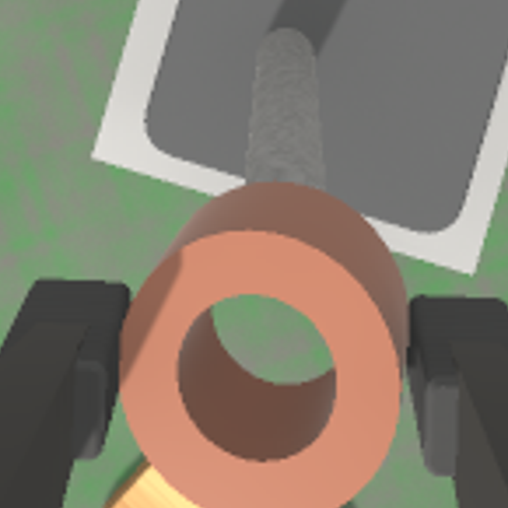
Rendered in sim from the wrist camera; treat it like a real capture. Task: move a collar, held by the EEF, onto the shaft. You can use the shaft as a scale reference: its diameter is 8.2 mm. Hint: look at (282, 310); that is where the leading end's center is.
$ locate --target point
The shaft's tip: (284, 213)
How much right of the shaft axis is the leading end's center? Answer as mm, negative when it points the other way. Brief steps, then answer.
Leading end at (282, 310), shaft at (284, 213)
Gap along the axis ≈ 3.3 mm
Pushed straight on, it lands at (282, 293)
Its miss has a component of 1.1 px left
Scale that way ≈ 10.48 px/mm
Offset = 1.1 / 10.48 = 0.1 mm
Final answer: -0.1
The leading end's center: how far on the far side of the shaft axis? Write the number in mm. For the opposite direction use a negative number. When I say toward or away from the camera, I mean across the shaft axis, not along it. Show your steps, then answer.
Leading end at (282, 310), shaft at (284, 213)
Gap along the axis ≈ 3.3 mm
Pushed straight on, it lands at (282, 293)
Its miss has a component of 79.9 px away from the camera
Scale that way ≈ 10.53 px/mm
Offset = 79.9 / 10.53 = 7.6 mm
Final answer: 7.6
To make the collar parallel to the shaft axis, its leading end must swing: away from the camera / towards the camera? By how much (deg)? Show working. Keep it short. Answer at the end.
If it were straight, the collar would be seen about 26° from end-on
It's seen about 25° from end-on
Its rear end leans 26 - 25 = 1° towards the camera, so its leading end points away from the camera
Final answer: towards, 1°
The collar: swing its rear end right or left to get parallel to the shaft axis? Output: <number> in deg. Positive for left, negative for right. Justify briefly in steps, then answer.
Leading end at (282, 310)
10 mm back along its center line: (262, 362)
If it were straight, that would be at (281, 367)
The difference has a component of 19.3 px left
At about 11.91 px/mm, that's 19.3 / 11.91 = 1.6 mm
Its rear end leans asin(1.6 / 10) = 9° that way, so its leading end points right
Final answer: -9
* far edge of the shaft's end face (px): (283, 256)
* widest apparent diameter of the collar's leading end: 267 px
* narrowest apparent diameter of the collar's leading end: 243 px
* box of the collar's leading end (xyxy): [159, 180, 409, 441]
